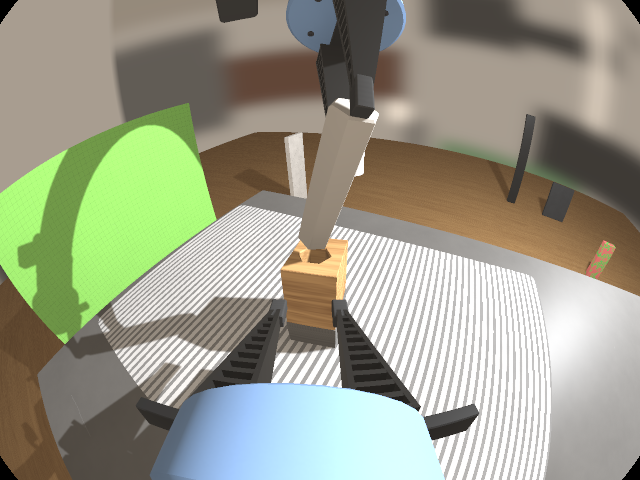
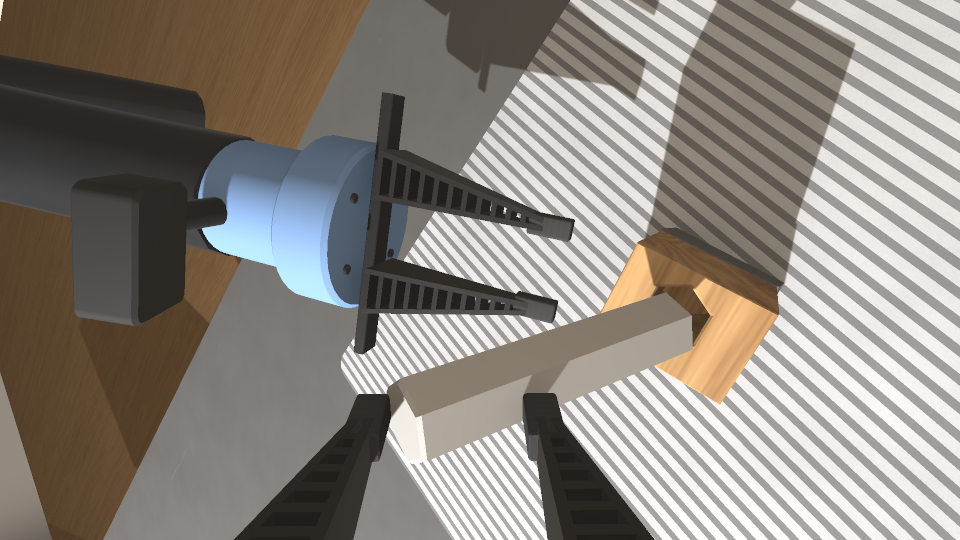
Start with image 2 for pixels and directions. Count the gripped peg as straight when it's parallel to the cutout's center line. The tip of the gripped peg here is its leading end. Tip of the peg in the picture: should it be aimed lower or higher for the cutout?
lower

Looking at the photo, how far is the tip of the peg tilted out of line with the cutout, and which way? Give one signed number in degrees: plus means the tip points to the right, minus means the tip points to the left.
30°

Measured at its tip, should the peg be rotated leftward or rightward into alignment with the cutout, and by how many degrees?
Leftward, 30°
